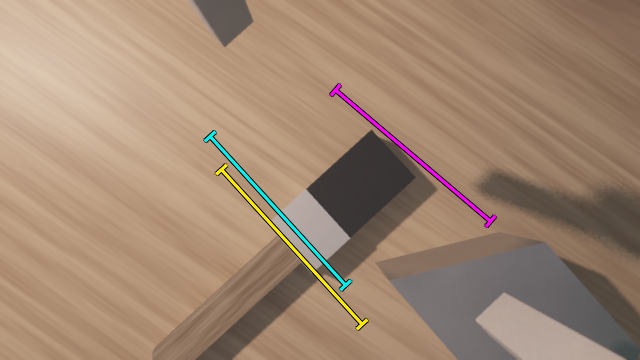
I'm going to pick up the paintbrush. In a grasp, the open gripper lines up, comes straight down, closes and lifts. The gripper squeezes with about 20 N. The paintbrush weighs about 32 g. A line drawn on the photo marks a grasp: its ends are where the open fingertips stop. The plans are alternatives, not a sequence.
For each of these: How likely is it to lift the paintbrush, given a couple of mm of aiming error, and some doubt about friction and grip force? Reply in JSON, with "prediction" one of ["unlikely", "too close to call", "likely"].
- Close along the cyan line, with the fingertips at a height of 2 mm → {"prediction": "likely"}
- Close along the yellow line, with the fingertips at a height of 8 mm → {"prediction": "likely"}
